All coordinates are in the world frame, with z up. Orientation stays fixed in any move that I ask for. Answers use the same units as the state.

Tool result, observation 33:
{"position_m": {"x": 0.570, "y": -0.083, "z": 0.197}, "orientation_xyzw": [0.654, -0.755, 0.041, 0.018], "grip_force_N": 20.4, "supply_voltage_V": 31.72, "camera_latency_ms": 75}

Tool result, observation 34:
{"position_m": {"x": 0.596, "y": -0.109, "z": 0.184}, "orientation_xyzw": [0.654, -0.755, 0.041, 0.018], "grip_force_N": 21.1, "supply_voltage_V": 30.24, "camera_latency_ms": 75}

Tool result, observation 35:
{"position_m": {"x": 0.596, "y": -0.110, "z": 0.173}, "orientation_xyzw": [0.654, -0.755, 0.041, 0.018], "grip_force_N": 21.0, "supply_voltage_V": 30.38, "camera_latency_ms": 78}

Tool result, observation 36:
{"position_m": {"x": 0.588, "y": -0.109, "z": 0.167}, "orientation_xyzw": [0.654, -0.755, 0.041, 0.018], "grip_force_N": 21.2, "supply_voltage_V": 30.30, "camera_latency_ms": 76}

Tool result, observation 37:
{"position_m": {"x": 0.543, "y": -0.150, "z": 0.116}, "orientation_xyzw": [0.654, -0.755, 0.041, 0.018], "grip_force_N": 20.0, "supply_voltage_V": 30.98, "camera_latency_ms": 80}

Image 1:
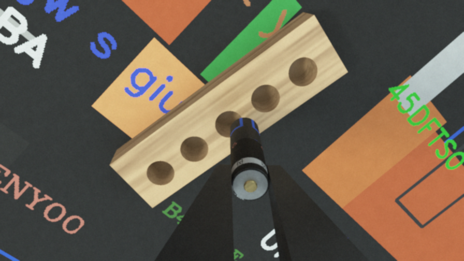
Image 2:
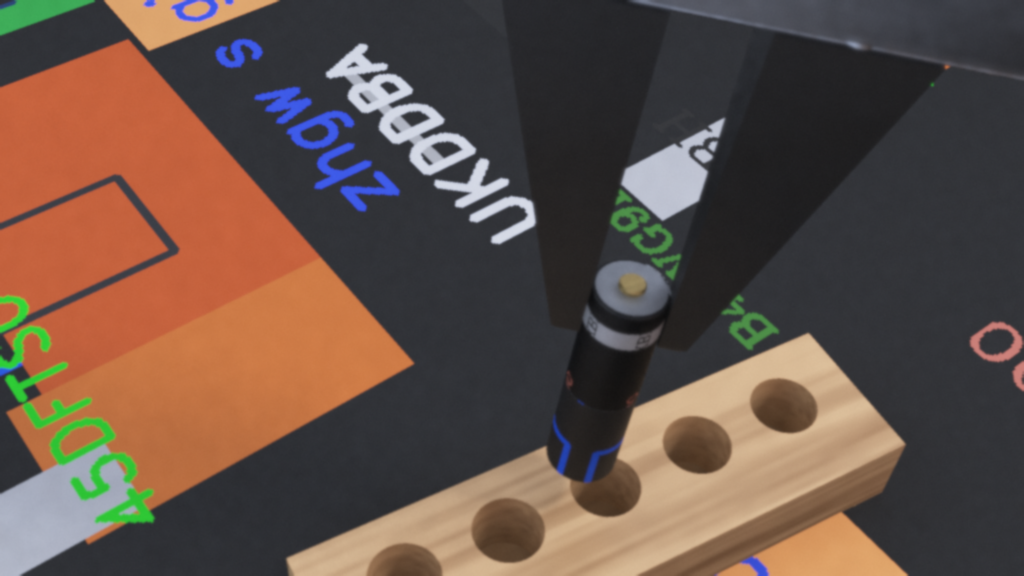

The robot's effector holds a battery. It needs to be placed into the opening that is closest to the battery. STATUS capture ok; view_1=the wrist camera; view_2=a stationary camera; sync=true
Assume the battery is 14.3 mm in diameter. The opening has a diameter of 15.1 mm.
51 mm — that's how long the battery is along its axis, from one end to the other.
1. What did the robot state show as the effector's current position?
{"x": 0.543, "y": -0.150, "z": 0.116}
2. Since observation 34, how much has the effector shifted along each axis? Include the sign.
{"x": -0.053, "y": -0.041, "z": -0.068}
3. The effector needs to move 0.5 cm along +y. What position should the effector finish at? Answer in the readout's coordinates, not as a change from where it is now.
{"x": 0.543, "y": -0.145, "z": 0.116}
